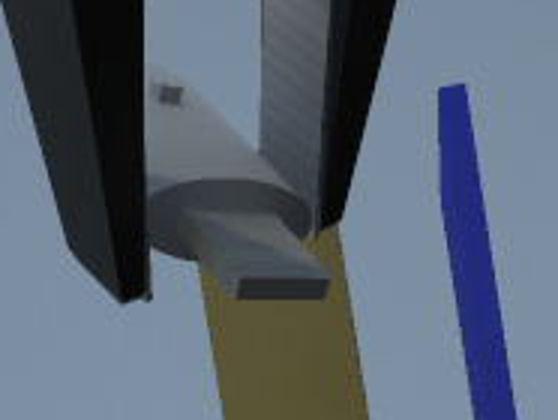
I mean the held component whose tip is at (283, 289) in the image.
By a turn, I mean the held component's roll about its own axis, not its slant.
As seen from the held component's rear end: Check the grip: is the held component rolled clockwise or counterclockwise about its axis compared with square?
counterclockwise
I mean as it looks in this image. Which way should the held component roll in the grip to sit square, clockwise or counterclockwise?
counterclockwise
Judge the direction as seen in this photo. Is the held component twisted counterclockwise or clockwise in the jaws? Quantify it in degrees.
16 deg clockwise
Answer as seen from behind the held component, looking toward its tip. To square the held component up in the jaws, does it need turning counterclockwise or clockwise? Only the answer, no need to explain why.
clockwise
